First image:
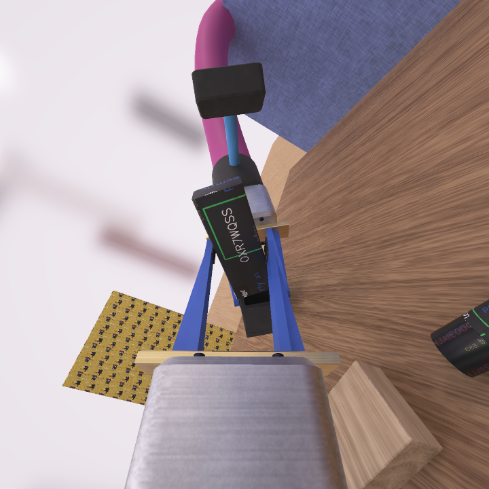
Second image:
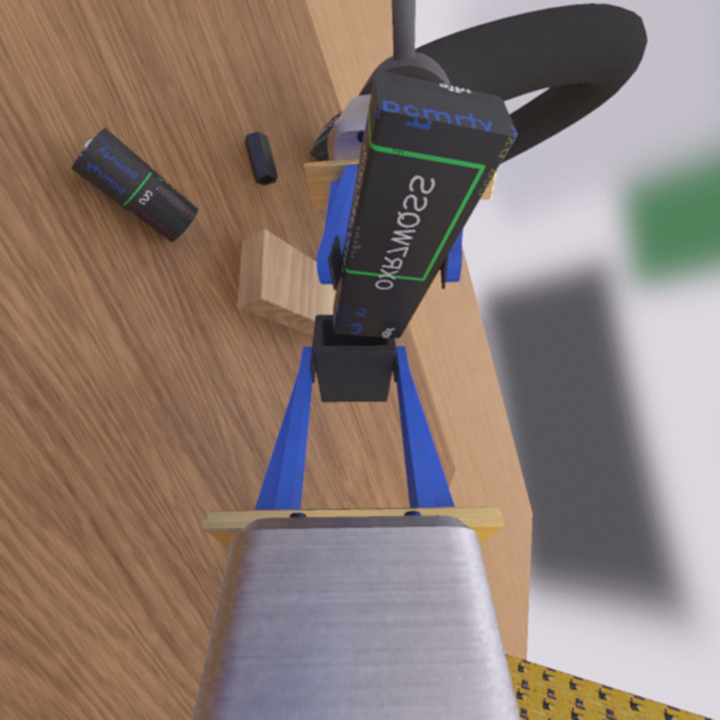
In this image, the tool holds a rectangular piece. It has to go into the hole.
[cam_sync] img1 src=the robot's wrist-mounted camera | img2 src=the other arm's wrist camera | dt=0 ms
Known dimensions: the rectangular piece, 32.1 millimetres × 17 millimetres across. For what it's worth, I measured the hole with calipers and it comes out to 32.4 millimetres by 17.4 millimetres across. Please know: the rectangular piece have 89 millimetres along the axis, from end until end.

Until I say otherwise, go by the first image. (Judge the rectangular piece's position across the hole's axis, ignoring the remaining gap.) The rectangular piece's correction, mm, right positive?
6 mm

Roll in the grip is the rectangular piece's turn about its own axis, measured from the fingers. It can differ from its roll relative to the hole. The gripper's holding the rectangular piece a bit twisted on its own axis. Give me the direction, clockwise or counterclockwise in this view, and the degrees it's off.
Counterclockwise, 6.7°

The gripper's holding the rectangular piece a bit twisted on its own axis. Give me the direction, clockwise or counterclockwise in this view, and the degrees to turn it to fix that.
Clockwise, 6.7°

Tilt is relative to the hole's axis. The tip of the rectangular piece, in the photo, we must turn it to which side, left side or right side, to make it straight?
left

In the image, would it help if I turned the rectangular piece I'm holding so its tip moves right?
No

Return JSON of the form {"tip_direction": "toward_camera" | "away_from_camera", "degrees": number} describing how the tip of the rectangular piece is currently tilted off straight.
{"tip_direction": "toward_camera", "degrees": 8.4}

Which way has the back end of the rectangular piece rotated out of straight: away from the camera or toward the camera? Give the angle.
Away from the camera, 8.4°
